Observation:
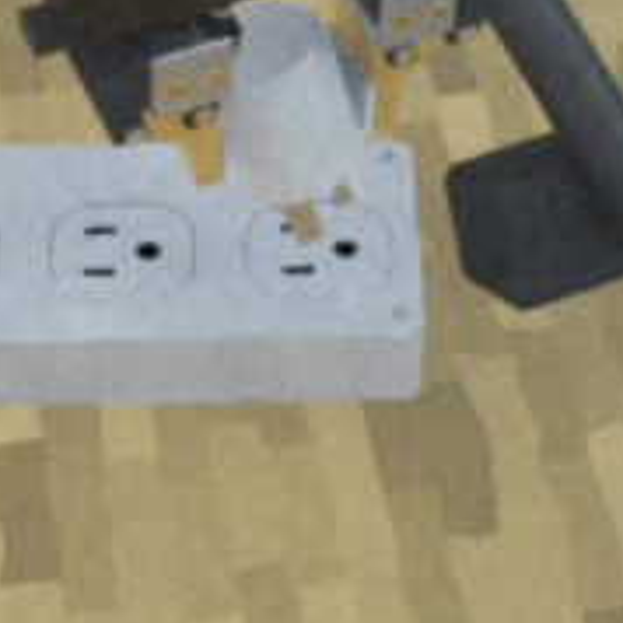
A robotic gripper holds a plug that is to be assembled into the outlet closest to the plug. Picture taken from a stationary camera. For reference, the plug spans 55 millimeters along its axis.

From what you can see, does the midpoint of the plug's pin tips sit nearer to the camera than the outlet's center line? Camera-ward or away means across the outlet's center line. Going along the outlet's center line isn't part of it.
yes
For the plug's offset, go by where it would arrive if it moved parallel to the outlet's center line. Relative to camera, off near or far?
Near
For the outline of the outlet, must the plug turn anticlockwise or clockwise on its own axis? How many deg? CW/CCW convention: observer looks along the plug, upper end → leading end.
22° clockwise
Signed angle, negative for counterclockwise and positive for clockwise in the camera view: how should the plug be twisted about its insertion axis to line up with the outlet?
22°
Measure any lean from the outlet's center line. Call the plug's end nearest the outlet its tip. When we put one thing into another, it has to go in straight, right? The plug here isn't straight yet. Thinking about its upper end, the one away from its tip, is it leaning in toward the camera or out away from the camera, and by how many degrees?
In toward the camera, 2 degrees.
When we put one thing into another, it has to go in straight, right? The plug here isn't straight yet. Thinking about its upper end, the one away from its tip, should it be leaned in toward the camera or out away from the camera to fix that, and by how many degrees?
Out away from the camera, 2 degrees.
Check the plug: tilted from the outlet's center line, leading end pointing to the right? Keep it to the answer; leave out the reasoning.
yes
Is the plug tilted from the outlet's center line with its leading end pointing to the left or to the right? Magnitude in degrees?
15° right
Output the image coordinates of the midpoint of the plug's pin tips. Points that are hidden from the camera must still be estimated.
[320, 213]
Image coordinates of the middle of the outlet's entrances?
[319, 248]
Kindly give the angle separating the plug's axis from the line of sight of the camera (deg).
44
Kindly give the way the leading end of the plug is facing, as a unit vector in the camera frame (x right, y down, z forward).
[0.22, 0.69, 0.69]
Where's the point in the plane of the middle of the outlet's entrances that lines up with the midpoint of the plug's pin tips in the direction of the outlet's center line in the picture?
[318, 265]
